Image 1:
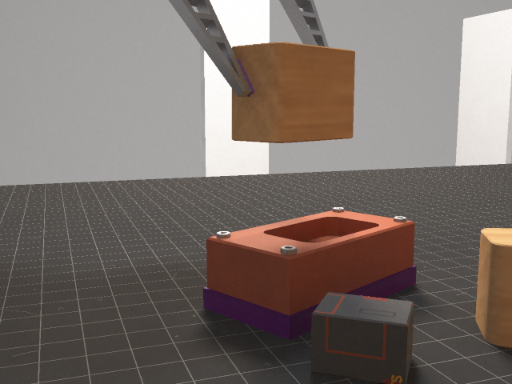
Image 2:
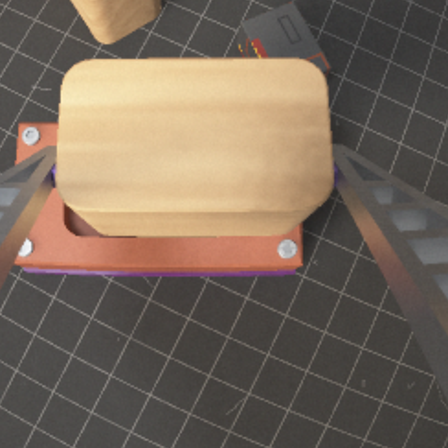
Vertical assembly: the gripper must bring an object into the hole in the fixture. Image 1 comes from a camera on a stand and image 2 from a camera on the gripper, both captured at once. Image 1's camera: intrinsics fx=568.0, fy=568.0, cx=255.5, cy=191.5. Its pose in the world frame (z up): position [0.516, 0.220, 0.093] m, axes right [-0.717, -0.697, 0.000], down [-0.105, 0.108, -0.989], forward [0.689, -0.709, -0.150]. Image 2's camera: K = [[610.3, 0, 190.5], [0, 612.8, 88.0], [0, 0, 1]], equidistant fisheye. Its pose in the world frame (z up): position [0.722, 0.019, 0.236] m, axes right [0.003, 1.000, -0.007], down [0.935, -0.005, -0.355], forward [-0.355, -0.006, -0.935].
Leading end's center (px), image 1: [294, 139]
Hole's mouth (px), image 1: [323, 228]
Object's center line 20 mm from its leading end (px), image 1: [294, 95]
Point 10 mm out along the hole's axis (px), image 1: [323, 208]
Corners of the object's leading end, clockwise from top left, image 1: [227, 140], [305, 135], [356, 138], [279, 143]
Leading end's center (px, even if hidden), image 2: [194, 175]
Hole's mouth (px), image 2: [147, 188]
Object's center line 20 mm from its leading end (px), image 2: [194, 157]
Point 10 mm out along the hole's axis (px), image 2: [145, 182]
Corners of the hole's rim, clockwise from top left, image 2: [66, 140], [231, 140], [233, 237], [62, 236]
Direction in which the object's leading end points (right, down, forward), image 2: [0.01, 0.36, 0.93]
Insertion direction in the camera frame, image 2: [0.01, 0.36, 0.93]
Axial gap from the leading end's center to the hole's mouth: 43.8 mm
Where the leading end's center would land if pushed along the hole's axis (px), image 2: [194, 204]
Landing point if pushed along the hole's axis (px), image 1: [293, 231]

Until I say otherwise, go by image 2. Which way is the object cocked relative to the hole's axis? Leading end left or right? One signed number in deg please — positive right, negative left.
0

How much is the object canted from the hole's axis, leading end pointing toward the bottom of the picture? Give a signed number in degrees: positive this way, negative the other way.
0

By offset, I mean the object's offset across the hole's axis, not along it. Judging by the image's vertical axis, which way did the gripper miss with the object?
Down

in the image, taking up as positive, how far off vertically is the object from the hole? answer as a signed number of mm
-5.4 mm

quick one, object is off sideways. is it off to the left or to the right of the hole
to the right

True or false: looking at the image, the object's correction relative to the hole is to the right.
False
